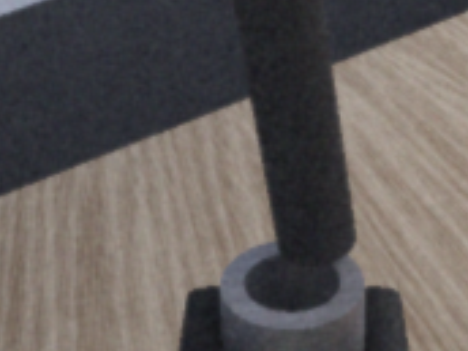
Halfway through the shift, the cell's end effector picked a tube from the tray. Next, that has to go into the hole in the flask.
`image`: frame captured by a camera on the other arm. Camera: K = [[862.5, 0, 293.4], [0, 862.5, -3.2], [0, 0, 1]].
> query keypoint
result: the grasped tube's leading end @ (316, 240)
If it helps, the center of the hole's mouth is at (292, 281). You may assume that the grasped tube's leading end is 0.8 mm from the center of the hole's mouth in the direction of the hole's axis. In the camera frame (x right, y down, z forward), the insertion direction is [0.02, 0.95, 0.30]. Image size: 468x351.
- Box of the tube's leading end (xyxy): [277, 215, 356, 266]
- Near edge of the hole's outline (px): (291, 312)
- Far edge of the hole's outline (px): (292, 252)
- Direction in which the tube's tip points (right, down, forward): [0.14, 0.92, 0.35]
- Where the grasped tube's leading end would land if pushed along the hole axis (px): (317, 246)
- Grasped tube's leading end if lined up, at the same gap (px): (292, 274)
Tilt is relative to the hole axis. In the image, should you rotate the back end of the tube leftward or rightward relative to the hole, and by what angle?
Rightward, 7.3°
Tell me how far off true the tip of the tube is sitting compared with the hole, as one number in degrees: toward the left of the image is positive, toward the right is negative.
-7.3°
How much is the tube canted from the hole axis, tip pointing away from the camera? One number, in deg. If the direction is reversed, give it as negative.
+3.2
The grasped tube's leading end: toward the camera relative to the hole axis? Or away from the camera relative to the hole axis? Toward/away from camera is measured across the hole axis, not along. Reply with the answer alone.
Away
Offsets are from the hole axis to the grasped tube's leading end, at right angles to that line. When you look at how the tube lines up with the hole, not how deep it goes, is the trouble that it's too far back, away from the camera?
Yes
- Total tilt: 8.0°
